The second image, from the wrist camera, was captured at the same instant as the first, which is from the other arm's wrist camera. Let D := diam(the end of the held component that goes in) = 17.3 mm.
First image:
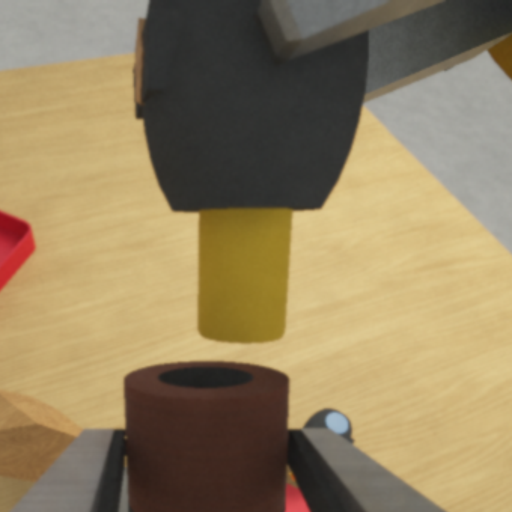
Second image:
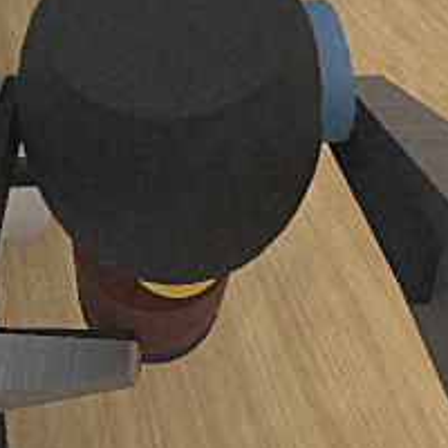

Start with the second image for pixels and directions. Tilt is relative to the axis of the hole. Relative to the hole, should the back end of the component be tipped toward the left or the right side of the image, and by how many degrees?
Toward the right side, 4 degrees
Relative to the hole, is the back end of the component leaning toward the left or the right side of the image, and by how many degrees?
Toward the left side, 4 degrees
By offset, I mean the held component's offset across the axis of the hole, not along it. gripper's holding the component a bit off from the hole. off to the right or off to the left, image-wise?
to the right
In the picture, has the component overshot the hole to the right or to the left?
It has overshot to the right.
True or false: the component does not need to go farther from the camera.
False
